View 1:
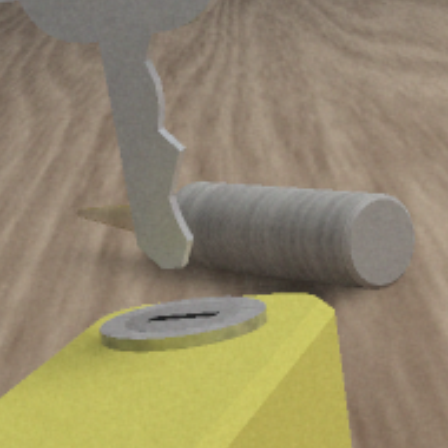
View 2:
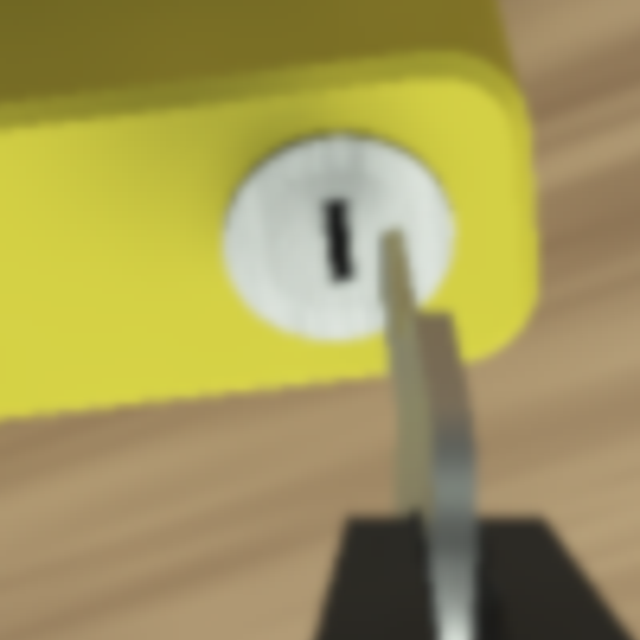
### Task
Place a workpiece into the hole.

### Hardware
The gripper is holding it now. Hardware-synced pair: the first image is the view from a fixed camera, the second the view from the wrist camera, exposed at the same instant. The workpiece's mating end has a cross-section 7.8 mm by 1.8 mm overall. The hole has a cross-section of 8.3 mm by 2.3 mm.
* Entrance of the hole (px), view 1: [182, 317]
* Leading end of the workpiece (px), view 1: [175, 266]
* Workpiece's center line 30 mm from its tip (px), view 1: [127, 8]
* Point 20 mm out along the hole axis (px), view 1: [157, 146]
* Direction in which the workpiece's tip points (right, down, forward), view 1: [0.17, 0.95, 0.28]
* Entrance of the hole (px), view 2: [338, 241]
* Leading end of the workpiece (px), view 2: [387, 254]
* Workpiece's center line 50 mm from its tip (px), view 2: [444, 600]
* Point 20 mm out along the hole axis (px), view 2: [353, 367]
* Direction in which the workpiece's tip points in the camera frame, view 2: [-0.01, -0.57, 0.82]
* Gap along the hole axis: 5.2 mm
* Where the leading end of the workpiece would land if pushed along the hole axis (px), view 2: [383, 223]
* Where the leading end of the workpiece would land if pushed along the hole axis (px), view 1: [181, 309]

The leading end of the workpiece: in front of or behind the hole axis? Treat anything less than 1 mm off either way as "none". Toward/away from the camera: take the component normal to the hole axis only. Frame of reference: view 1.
Behind

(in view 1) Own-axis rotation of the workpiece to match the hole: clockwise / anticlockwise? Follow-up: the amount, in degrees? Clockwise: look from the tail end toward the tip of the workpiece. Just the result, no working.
Anticlockwise, 7 degrees

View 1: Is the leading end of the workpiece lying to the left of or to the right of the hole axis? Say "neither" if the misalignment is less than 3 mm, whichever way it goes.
neither

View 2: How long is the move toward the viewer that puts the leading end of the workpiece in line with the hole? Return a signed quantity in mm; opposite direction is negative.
-1.1

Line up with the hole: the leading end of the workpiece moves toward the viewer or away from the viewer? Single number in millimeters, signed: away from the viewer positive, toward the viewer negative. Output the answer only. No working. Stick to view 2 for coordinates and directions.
1.1
